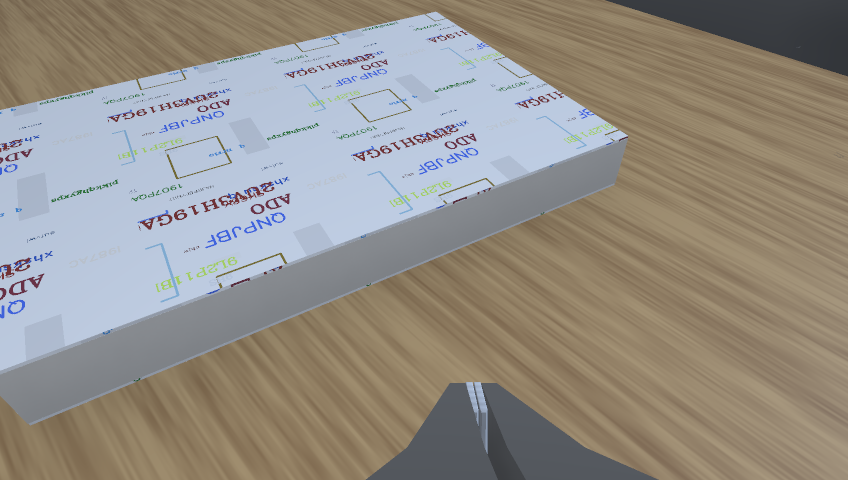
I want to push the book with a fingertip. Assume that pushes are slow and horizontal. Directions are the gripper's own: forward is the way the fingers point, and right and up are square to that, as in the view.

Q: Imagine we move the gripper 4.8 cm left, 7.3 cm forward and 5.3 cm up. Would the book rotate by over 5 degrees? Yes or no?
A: No

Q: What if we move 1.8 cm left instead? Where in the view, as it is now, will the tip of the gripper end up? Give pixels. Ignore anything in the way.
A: [393, 403]

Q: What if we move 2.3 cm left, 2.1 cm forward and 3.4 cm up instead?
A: [374, 238]

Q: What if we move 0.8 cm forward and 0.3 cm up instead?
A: [470, 376]
